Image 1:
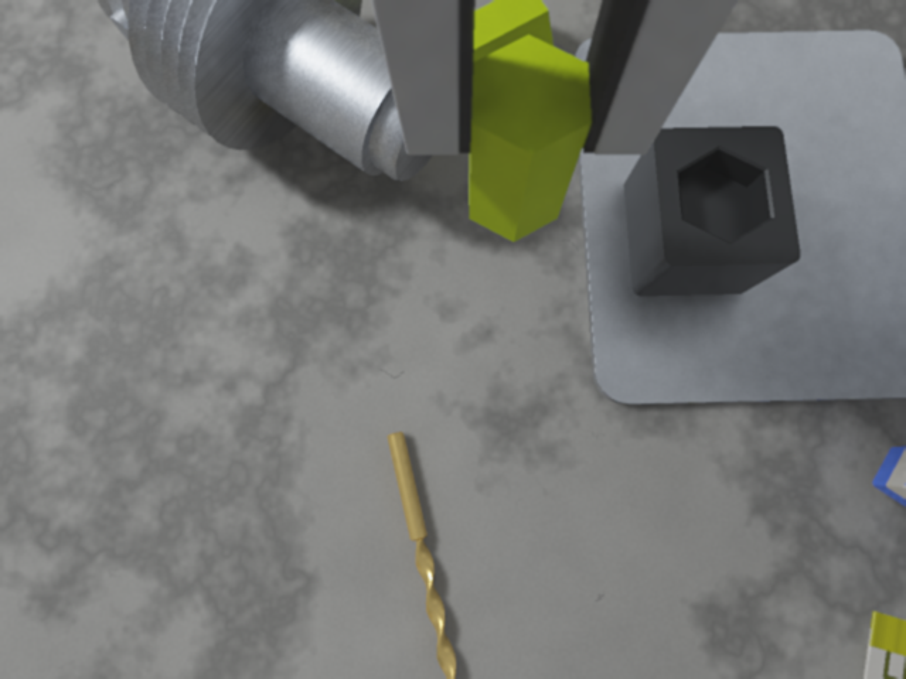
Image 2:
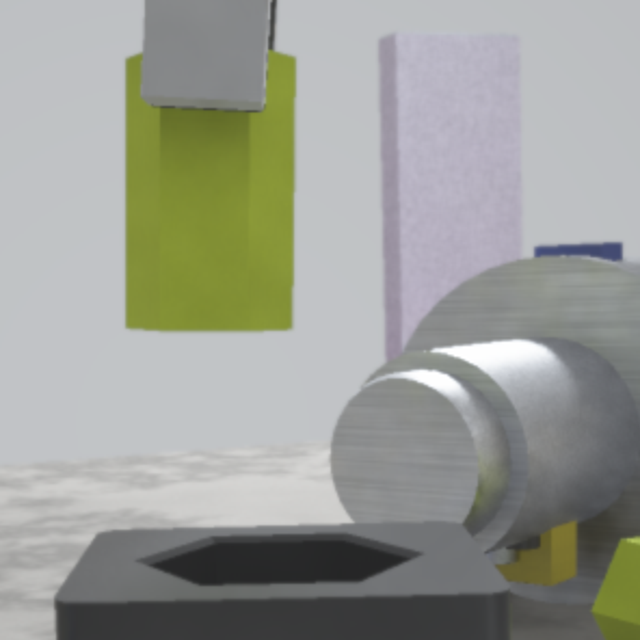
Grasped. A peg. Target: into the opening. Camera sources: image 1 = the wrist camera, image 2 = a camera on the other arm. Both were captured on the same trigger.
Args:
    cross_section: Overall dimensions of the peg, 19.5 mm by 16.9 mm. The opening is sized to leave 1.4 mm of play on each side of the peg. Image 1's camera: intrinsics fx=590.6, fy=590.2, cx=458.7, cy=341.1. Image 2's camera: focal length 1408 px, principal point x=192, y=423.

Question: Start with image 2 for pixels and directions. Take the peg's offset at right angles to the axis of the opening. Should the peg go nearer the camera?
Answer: Yes
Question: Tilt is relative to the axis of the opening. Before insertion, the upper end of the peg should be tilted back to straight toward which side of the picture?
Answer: Left
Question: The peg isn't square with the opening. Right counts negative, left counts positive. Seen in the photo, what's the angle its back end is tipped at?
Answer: -2°
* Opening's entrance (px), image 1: x=725, y=194
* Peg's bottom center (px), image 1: x=512, y=195
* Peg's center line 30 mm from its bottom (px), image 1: x=529, y=97
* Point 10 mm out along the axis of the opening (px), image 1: x=746, y=172
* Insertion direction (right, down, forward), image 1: [0.00, 0.20, 0.98]
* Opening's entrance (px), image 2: x=279, y=557
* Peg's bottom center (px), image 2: x=208, y=329
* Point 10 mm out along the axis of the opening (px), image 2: x=275, y=436
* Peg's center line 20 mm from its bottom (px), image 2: x=209, y=155
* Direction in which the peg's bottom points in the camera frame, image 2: [0.00, 1.00, 0.10]
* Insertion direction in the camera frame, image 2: [0.04, 0.99, 0.10]
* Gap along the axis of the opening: 17.2 mm
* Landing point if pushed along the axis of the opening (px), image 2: x=213, y=476
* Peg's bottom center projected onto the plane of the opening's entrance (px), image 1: x=506, y=229
